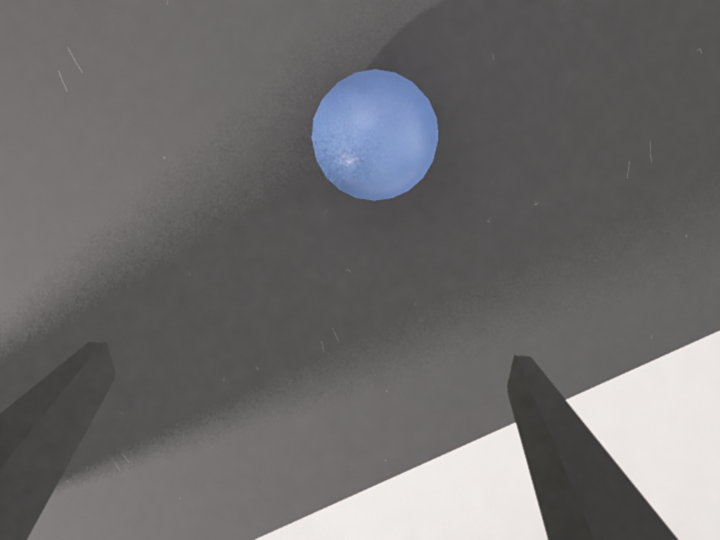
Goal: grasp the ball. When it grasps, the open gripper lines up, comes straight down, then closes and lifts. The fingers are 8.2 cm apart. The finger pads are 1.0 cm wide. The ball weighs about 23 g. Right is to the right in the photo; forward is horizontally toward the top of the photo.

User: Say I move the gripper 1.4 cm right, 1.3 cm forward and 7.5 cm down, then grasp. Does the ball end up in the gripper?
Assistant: No.

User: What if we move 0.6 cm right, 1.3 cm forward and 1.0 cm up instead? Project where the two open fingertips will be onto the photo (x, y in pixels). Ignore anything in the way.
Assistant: (105, 337) and (570, 352)

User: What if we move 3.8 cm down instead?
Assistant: (172, 264) and (478, 274)
